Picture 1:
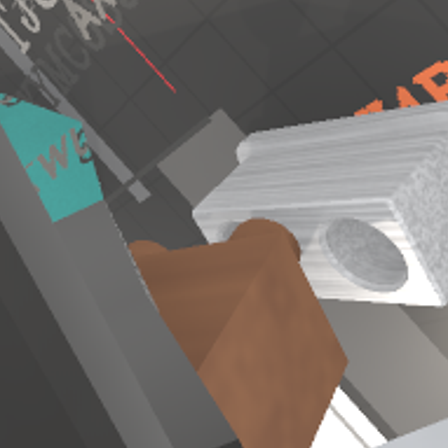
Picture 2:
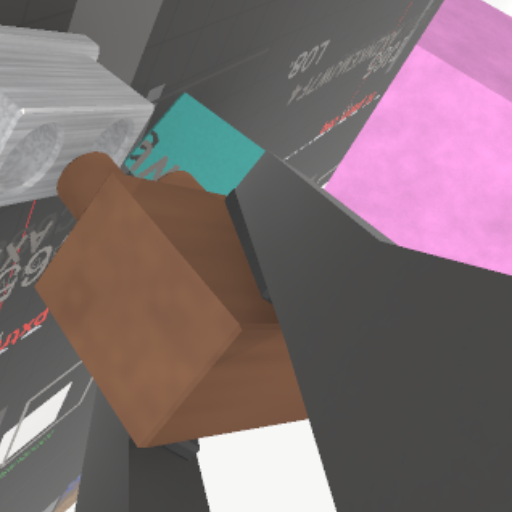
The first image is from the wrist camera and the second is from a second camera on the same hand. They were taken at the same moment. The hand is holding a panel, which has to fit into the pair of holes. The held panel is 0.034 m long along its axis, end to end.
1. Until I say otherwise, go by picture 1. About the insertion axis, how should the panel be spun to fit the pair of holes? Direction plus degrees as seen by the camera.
CCW 3°

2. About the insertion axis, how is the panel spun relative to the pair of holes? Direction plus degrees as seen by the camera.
CW 3°

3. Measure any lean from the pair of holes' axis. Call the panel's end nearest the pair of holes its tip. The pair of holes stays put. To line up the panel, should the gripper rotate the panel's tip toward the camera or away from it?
Rotate the tip 16° toward the camera.

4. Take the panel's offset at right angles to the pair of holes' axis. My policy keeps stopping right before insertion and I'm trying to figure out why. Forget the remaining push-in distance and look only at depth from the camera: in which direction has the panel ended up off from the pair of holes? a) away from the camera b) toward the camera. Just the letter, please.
a

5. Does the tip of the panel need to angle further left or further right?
Further right

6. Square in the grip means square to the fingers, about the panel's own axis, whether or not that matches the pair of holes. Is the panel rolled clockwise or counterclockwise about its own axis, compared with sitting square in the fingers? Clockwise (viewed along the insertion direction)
Counterclockwise

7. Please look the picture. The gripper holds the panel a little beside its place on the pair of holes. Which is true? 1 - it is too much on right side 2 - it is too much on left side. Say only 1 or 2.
2
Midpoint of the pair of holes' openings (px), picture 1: (301, 254)
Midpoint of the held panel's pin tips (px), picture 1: (207, 254)
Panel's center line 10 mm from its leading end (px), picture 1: (173, 303)
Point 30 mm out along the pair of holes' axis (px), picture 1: (133, 436)
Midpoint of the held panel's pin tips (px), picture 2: (126, 183)
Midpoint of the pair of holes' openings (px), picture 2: (72, 154)
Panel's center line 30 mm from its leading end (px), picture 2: (270, 352)
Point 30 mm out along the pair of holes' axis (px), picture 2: (267, 317)
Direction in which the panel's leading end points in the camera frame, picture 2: [-0.50, -0.61, 0.62]
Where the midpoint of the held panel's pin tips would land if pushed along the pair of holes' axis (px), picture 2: (106, 166)
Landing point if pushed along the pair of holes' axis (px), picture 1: (226, 235)

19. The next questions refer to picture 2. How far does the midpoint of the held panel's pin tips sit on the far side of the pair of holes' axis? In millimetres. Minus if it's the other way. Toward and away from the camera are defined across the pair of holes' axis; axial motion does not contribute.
11.1

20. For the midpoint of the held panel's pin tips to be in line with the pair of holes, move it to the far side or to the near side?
Near side
